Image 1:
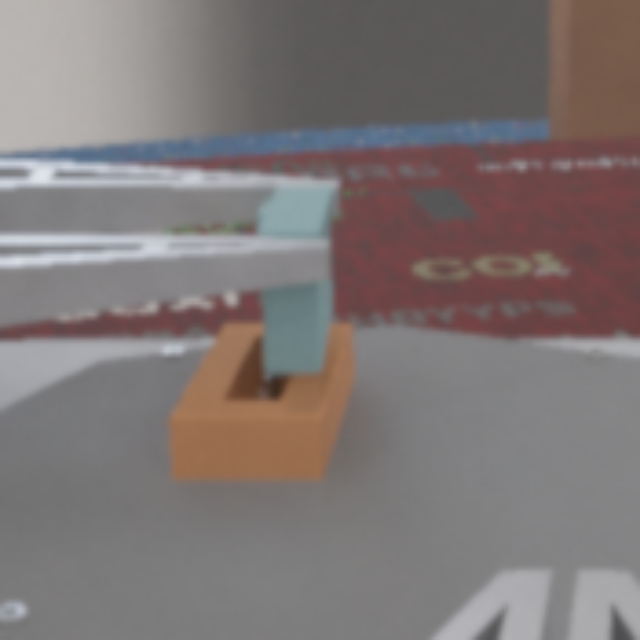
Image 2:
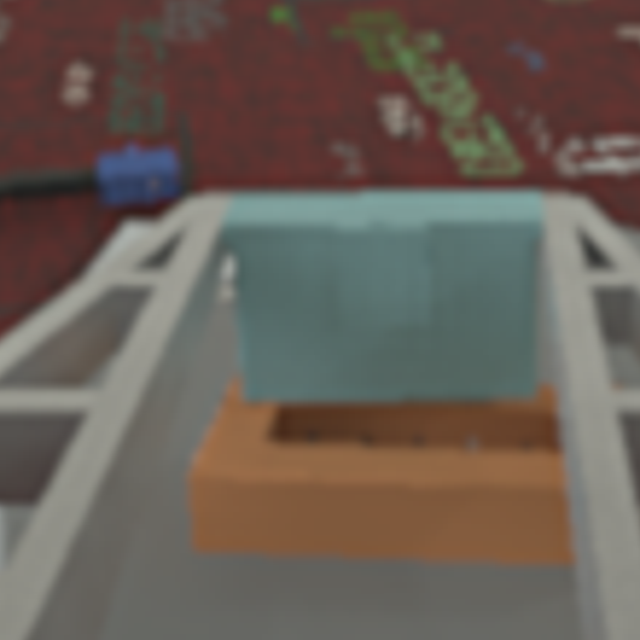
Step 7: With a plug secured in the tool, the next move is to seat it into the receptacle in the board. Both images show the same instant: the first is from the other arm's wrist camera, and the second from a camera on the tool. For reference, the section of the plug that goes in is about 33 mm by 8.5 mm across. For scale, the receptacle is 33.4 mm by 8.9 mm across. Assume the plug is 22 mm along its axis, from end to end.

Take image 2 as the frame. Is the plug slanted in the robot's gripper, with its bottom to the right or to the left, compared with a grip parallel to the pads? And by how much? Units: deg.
Right, 1°
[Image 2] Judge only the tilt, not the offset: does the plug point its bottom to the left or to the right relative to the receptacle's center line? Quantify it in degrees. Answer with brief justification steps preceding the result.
Bottom at (392, 384)
20 mm back along its center line: (385, 221)
If it were straight, that would be at (387, 221)
The difference has a component of 2.4 px to the left
At about 9.16 px/mm, that's 2.4 / 9.16 = 0.3 mm
Its top leans asin(0.3 / 20) = 1° that way, so its bottom points to the right
Final answer: Right, 1°
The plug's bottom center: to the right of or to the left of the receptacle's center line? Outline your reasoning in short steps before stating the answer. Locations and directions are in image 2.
Bottom at (392, 384), receptacle at (418, 427)
Gap along the axis ≈ 2.7 mm
Pushed straight in, it lands at (392, 405)
Its miss has a component of 25.1 px to the left
Scale that way ≈ 8.86 px/mm
Offset = 25.1 / 8.86 = 2.8 mm
Final answer: Left
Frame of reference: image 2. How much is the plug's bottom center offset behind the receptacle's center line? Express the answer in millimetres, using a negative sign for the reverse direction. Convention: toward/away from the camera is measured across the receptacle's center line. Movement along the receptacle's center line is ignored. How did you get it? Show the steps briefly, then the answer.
Image 2: bottom at (392, 384), receptacle at (418, 427)
Image 1: bottom at (300, 343), receptacle at (267, 366)
Let g be the gap along the axis, d the offset away from image 2's camera, and s the offset to the right in image 2
s ≈ -2.8 mm
In image 2 it looks 4.9 mm out along the axis: 0.87 g + 0.5 d = 4.9
In image 1 it looks 5.3 mm across the axis (right is positive): 1.0 d - 0.03 s = 5.3
Solving: g = 2.6 mm, d = 5.2 mm
Final answer: 5.2
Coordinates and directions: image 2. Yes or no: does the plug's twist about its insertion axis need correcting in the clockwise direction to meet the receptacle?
Yes
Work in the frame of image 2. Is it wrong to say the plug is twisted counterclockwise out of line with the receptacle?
No
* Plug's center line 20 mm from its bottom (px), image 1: (297, 217)
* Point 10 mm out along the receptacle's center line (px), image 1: (264, 304)
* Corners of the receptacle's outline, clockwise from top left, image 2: (278, 403), (568, 412), (568, 452), (262, 443)
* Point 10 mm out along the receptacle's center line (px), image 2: (416, 346)
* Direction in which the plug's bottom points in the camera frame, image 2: [0.02, 0.94, 0.33]
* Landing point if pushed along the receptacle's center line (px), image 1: (300, 359)
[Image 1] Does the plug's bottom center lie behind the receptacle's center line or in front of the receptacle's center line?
Behind
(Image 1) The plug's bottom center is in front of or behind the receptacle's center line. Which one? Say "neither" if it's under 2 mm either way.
Behind
